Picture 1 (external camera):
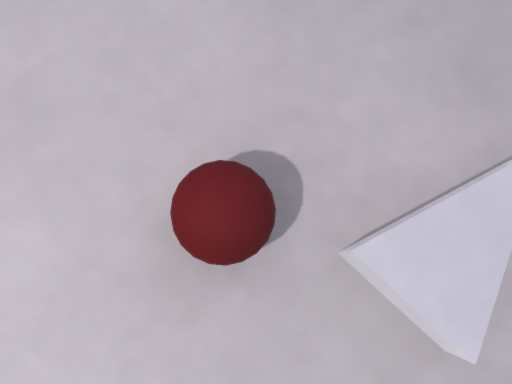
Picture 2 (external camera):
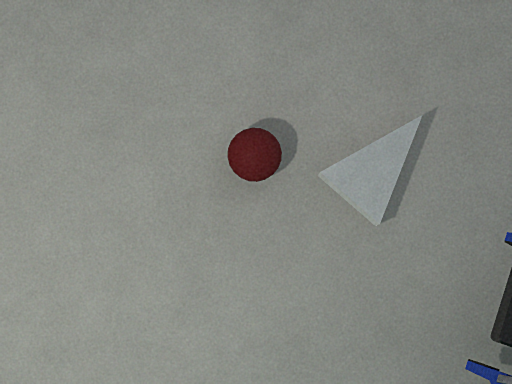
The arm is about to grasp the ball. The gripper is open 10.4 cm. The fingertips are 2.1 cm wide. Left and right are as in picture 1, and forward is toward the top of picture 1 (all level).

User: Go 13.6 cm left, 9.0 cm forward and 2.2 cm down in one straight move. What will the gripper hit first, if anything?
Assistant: The triangular block
